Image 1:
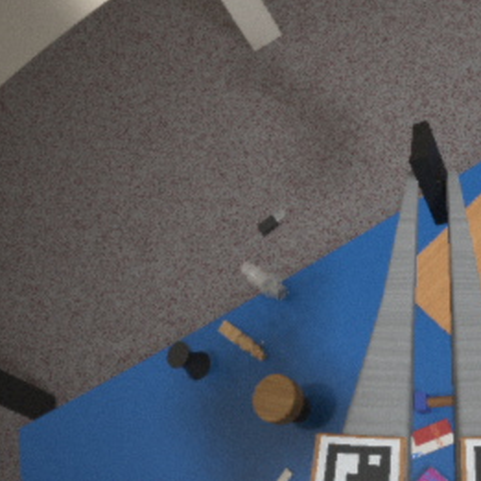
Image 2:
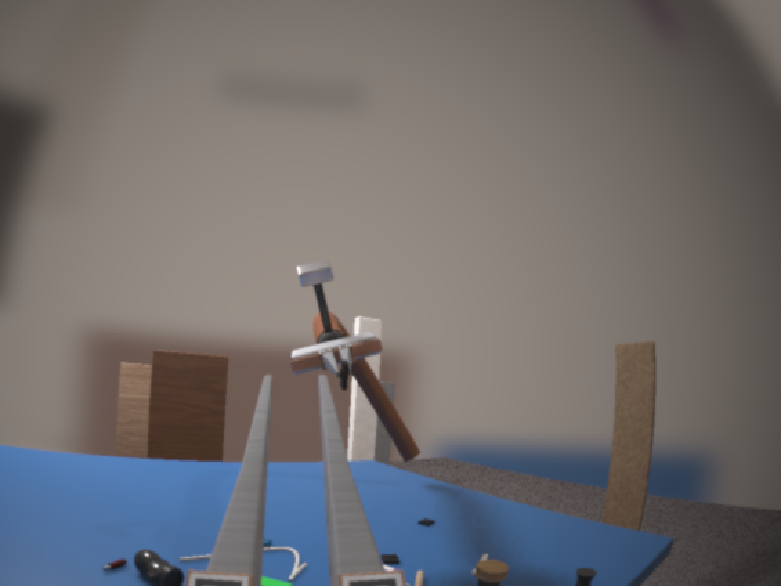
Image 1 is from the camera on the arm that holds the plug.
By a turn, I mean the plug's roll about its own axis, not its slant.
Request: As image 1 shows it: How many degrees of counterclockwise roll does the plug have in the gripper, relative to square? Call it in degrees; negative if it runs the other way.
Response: 17
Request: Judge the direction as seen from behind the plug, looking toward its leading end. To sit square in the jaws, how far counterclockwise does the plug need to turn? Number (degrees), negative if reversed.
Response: -17
